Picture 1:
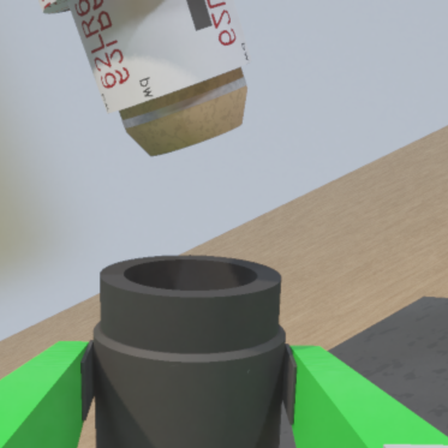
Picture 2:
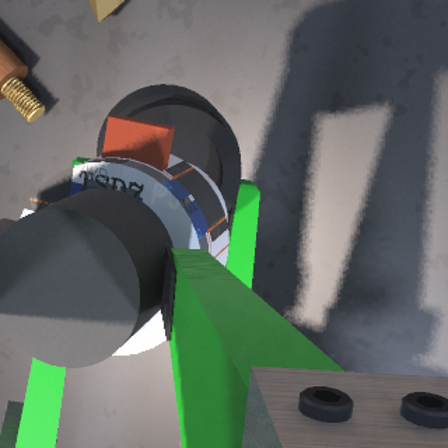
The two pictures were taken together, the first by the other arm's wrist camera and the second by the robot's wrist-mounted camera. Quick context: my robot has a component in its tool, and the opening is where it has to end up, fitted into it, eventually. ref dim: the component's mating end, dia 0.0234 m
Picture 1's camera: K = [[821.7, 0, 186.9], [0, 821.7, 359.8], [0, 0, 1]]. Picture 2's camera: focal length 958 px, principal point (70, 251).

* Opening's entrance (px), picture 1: (190, 273)
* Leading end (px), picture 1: (195, 139)
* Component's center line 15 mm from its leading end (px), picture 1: (169, 57)
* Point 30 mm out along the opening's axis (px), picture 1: (193, 116)
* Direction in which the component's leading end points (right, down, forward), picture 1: [0.32, 0.89, 0.32]
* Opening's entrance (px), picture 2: (171, 174)
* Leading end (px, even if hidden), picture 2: (178, 211)
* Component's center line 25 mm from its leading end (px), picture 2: (146, 233)
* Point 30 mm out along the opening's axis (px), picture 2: (179, 200)
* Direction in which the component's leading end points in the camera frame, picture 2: [0.37, -0.22, 0.90]
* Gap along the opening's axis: 26.1 mm
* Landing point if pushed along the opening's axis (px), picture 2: (171, 188)
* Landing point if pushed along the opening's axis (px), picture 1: (193, 278)
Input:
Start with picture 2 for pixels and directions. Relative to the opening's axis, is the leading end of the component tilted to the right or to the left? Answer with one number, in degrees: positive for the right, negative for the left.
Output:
20
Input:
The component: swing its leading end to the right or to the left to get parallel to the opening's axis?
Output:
Left
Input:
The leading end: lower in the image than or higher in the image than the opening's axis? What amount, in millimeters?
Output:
3.6 mm lower
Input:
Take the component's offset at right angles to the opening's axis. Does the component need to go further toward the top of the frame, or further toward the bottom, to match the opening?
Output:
Further toward the top
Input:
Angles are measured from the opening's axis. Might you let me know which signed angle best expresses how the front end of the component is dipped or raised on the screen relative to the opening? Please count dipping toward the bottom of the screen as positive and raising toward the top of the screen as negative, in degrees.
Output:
+2°
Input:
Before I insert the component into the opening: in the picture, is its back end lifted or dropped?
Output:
Lifted
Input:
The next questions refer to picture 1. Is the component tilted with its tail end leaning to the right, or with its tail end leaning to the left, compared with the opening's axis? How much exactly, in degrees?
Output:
20° left
